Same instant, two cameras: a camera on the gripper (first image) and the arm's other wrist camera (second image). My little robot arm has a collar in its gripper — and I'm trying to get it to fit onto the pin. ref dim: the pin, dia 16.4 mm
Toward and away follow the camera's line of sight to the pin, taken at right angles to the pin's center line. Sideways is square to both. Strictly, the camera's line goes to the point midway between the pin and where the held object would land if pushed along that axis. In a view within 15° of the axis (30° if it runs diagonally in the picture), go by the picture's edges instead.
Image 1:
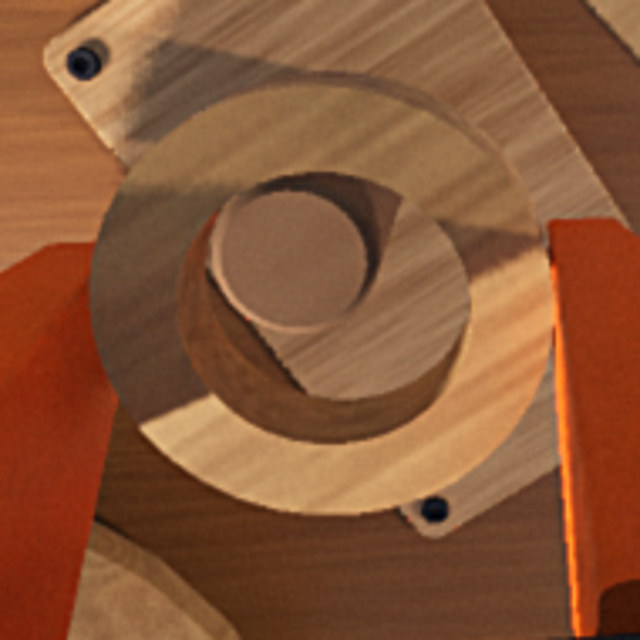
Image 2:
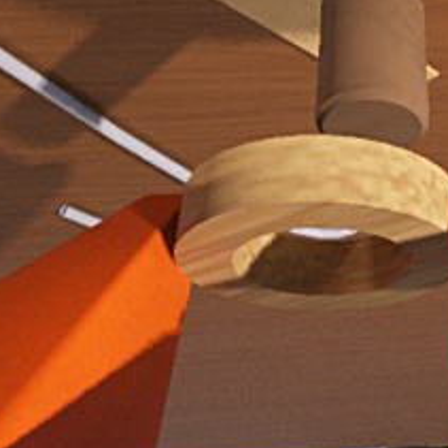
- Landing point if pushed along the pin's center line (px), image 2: (330, 137)
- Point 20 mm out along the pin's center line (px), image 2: (372, 258)
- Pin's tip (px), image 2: (373, 129)
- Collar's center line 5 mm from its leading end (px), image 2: (326, 239)
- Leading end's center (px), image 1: (341, 278)

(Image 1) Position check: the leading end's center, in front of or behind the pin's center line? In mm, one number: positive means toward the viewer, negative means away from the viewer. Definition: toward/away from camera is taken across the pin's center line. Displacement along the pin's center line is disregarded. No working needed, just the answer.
4.7

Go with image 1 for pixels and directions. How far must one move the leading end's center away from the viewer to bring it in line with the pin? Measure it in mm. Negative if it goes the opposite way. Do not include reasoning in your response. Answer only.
4.7
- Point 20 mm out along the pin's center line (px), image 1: (248, 338)
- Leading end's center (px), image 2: (327, 206)

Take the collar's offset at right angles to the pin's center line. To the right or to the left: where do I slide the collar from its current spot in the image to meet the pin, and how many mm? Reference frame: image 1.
To the left, 4.6 mm
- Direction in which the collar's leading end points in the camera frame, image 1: [-0.08, -0.29, 0.95]
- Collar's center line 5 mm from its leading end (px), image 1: (333, 297)
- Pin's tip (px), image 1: (293, 260)
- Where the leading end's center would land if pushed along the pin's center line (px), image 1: (357, 240)

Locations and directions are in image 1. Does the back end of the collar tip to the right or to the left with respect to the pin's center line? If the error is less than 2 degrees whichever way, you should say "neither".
neither
